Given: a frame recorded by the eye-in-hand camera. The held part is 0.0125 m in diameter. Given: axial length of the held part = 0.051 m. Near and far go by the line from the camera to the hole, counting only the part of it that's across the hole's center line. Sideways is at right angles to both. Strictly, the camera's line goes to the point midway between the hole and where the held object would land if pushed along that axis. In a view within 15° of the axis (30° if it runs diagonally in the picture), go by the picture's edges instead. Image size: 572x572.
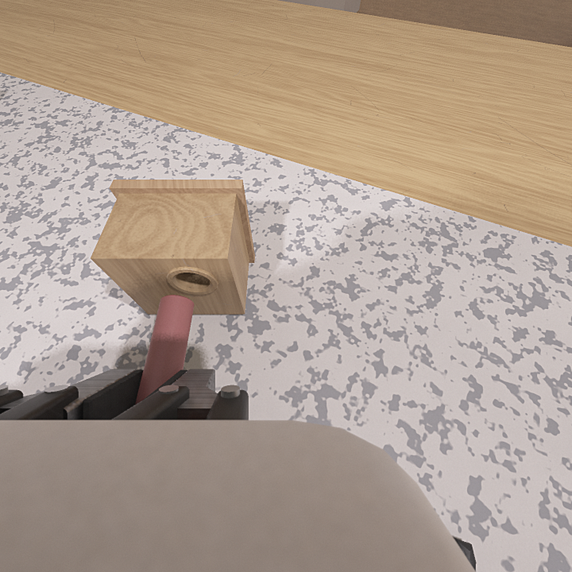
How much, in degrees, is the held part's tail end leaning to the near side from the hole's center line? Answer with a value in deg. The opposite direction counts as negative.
-1.6
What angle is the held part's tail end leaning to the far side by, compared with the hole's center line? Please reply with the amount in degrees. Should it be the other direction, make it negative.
+1.6
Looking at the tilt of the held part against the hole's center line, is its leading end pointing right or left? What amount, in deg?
0.9 degrees left
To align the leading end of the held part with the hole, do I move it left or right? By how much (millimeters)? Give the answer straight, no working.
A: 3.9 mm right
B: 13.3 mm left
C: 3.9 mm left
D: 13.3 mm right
A
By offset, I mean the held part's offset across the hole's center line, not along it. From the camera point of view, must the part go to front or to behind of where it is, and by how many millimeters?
To front, 4.5 mm
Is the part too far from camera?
Yes
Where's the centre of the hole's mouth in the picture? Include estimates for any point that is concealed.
(192, 283)
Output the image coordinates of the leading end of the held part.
(177, 301)
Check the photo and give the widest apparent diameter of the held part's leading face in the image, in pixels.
31
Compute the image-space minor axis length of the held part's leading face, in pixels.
12
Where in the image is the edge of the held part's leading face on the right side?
(192, 303)
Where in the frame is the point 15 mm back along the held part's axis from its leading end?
(170, 338)
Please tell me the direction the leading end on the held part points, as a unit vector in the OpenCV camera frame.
[0.00, -0.88, 0.48]
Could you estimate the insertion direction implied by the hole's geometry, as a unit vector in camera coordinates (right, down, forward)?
[0.00, -0.86, 0.51]
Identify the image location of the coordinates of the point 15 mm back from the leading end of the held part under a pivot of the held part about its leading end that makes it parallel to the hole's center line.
(169, 338)
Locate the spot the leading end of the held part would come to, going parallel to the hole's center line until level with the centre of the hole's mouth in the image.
(181, 286)
